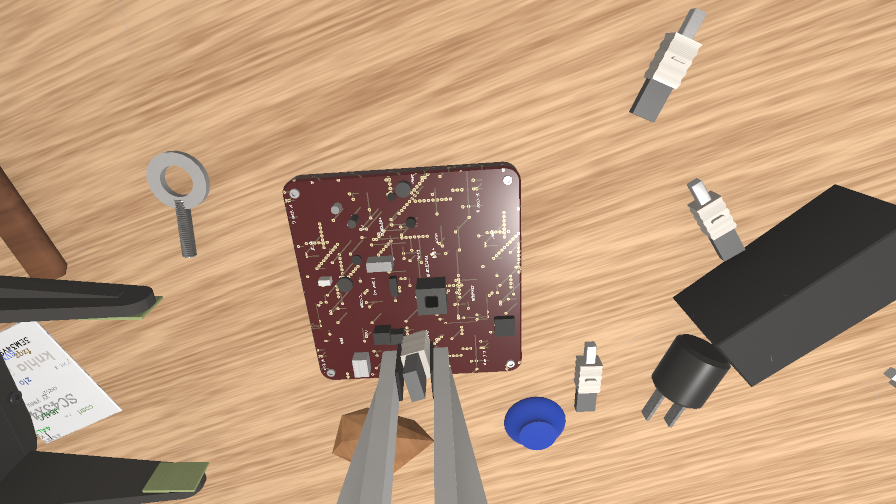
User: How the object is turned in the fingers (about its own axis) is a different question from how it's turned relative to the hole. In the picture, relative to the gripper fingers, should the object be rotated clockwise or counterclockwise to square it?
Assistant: It should be rotated clockwise.
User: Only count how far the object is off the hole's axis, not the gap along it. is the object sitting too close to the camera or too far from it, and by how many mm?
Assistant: too far from the camera, 4.6 mm
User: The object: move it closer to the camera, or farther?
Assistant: Closer
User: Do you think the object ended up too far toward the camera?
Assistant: No
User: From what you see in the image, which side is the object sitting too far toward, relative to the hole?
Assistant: The left
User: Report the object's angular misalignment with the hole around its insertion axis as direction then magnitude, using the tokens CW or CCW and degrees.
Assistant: CCW 12
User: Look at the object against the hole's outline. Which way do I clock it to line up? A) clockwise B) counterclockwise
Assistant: A
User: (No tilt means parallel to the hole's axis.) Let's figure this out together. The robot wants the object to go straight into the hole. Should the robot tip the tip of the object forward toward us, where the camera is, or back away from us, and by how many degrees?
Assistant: Forward toward us, 12 degrees.
